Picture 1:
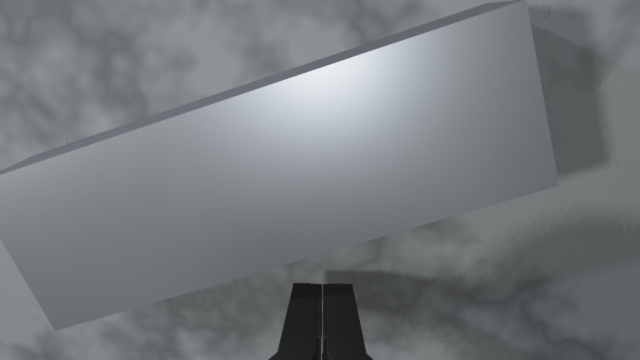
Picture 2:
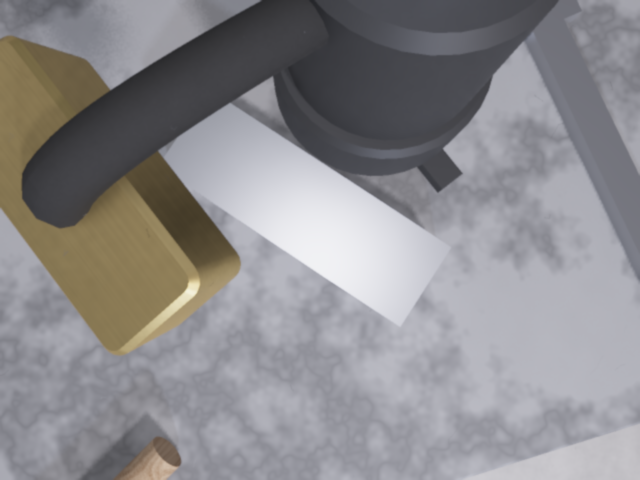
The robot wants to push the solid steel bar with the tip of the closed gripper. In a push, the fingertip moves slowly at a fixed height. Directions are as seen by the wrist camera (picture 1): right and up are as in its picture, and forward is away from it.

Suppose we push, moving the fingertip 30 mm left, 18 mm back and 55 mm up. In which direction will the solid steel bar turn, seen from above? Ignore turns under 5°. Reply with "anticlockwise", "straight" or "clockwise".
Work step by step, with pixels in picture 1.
The push goes from (322, 301) to (211, 112).
In picture 1, it goes mostly up.
The center of mass is at (267, 169). Projected to the push's height, it's at (269, 165).
The push's line passes left of the center of mass.
Pushing up, left of the center of mass, turns it clockwise.
Answer: clockwise
